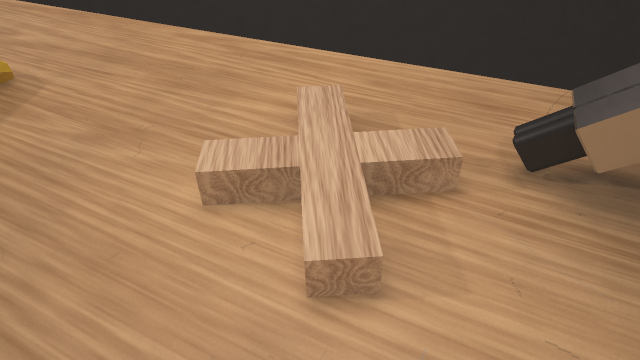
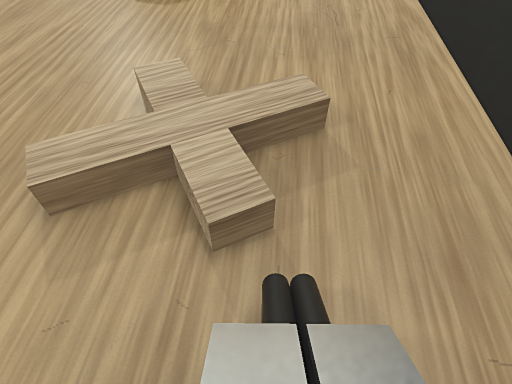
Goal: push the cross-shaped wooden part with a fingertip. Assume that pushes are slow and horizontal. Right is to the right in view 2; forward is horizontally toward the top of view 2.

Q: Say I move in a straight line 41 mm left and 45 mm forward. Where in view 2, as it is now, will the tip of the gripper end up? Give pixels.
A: (175, 188)

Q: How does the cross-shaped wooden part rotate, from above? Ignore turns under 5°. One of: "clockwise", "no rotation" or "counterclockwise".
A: clockwise

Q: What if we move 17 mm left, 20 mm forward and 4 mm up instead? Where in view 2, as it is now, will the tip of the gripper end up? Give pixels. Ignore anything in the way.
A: (234, 237)

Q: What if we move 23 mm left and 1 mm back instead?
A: (210, 303)

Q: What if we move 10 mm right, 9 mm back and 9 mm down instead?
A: (319, 341)
